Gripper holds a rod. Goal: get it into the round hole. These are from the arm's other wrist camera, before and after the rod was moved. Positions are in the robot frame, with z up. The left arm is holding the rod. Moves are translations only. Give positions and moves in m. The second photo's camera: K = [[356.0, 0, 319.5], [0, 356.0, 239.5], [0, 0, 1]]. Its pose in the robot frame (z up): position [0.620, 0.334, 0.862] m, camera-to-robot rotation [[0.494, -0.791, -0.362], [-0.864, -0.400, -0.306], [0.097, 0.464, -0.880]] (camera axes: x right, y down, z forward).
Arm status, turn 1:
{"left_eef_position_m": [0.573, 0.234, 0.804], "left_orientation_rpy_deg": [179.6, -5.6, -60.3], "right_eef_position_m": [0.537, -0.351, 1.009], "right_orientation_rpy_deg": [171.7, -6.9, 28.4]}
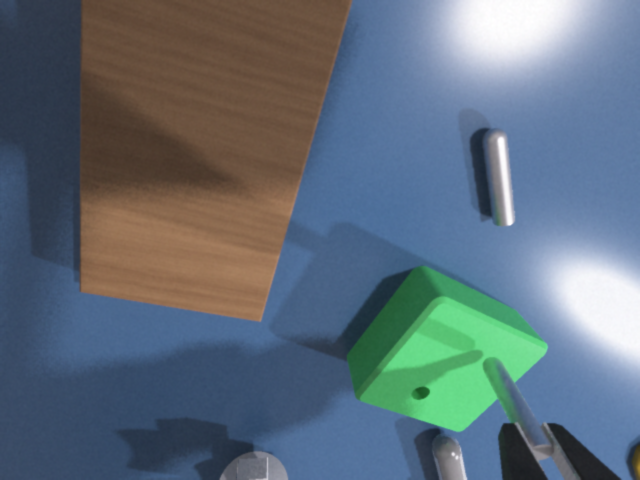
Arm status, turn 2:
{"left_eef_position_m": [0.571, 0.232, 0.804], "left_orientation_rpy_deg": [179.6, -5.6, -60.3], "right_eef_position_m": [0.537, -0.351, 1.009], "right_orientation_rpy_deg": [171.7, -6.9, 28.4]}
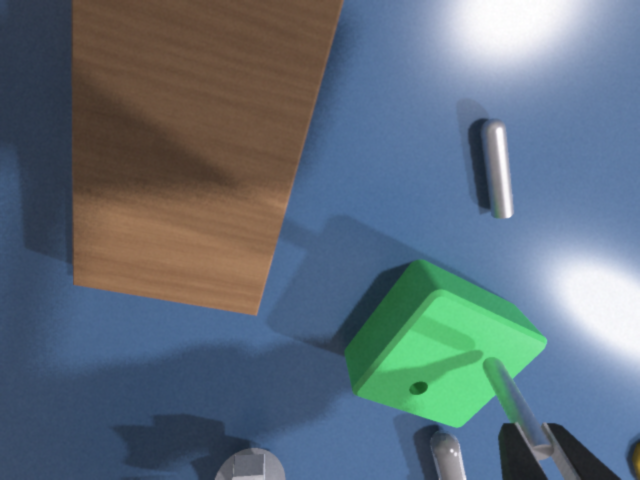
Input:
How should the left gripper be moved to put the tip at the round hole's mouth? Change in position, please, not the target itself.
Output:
[-0.024, 0.011, -0.003]
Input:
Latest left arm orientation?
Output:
[179.6, -5.6, -60.3]
